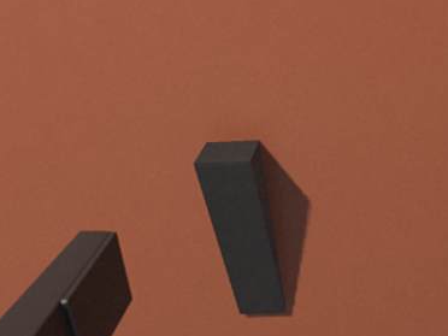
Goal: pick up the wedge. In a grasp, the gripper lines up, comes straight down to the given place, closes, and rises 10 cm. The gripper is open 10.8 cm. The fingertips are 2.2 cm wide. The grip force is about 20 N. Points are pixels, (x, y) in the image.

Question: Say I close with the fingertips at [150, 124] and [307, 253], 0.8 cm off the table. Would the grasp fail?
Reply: No.
